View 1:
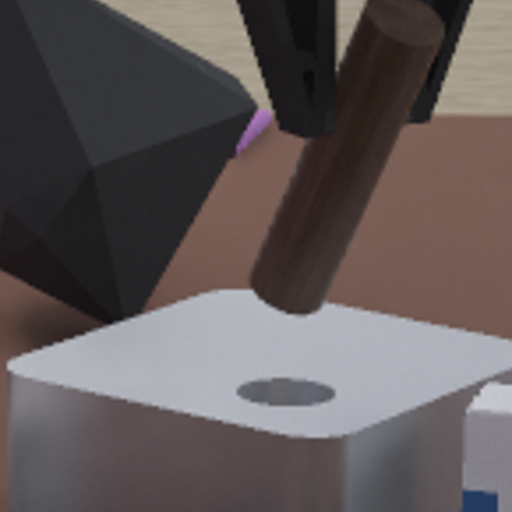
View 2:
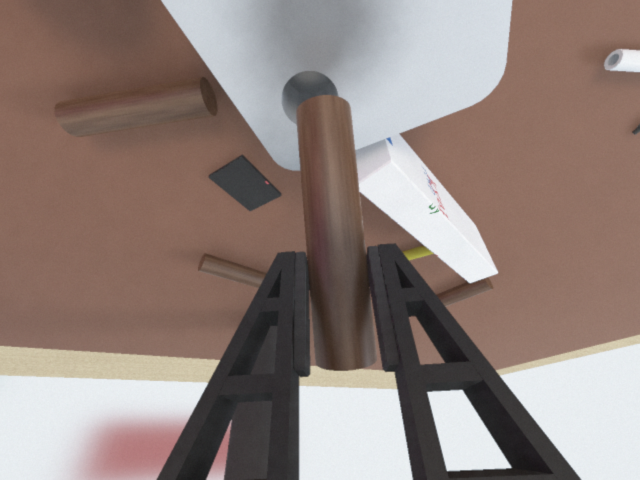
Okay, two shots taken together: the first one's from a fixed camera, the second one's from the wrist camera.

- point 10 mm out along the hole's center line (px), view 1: (287, 335)
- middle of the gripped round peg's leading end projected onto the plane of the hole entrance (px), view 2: (320, 81)
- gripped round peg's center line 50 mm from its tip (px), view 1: (386, 61)
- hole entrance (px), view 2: (310, 101)
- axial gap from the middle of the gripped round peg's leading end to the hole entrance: 16.6 mm
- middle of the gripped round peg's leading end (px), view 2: (323, 112)

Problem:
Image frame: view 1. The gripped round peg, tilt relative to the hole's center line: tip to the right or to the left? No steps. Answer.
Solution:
left

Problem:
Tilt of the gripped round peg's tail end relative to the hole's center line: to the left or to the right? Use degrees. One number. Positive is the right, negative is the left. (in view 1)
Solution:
18
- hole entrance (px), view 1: (286, 392)

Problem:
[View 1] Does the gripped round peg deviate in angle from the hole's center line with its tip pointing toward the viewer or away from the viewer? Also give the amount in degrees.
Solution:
away, 24°

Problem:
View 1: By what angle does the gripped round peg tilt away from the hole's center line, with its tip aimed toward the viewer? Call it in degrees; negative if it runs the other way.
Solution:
-24

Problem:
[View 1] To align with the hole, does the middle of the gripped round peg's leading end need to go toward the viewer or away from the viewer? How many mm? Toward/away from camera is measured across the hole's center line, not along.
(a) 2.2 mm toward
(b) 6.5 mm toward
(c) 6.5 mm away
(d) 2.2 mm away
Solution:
b

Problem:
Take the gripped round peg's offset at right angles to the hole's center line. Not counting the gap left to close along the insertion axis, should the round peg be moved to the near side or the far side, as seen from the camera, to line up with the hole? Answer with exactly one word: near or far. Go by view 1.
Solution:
near
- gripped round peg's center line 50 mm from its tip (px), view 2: (342, 319)
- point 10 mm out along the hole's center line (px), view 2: (310, 119)
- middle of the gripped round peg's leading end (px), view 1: (286, 287)
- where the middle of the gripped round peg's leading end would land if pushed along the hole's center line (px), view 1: (284, 381)

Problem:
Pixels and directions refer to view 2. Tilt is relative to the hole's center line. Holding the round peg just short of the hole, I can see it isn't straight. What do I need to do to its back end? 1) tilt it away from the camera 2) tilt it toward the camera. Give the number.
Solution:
2

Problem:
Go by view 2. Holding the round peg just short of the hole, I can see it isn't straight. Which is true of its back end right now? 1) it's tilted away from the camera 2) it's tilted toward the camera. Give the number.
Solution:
1
